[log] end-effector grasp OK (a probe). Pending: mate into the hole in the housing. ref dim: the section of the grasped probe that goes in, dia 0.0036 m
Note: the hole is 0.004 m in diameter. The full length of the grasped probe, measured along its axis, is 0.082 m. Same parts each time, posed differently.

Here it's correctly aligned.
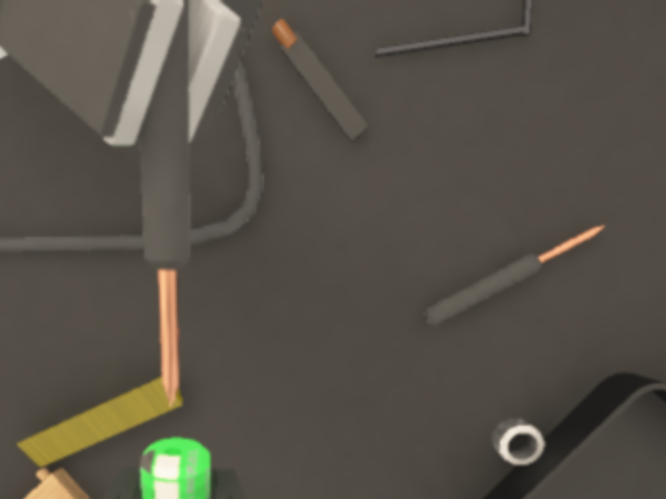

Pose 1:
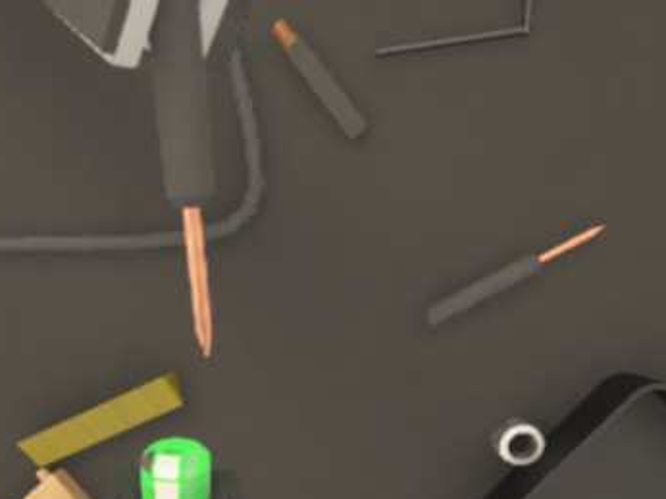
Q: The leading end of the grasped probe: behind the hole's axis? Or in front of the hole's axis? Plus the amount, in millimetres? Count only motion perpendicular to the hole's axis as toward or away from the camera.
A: 0.9 mm in front
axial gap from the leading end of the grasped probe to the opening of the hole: 22.1 mm

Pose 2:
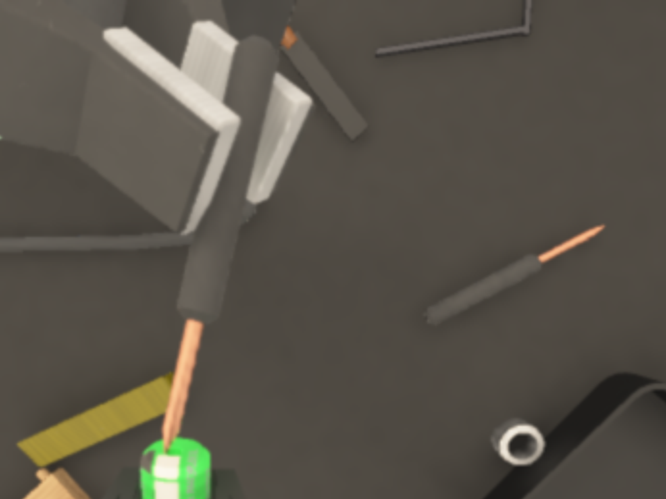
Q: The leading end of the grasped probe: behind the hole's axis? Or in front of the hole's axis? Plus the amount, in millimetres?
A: 4.7 mm in front
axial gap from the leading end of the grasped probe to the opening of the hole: 1.6 mm

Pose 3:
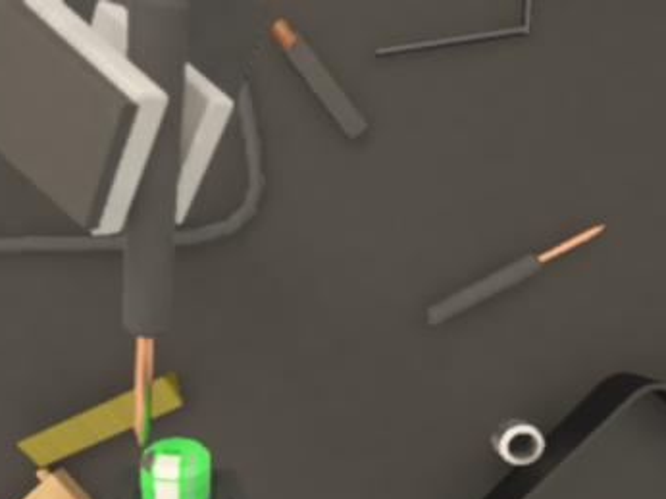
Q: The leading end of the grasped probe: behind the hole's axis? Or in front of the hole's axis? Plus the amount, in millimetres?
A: 2.5 mm behind
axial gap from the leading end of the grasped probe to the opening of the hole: 0.2 mm

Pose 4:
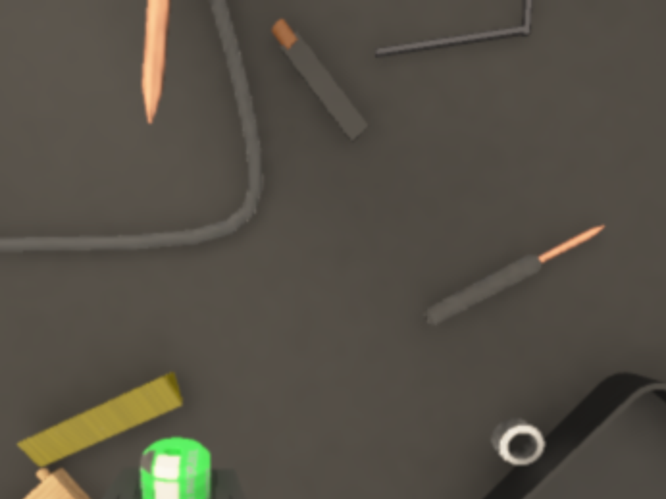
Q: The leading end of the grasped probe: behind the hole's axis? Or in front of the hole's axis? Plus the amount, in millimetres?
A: 1.4 mm behind
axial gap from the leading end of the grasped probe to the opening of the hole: 64.1 mm
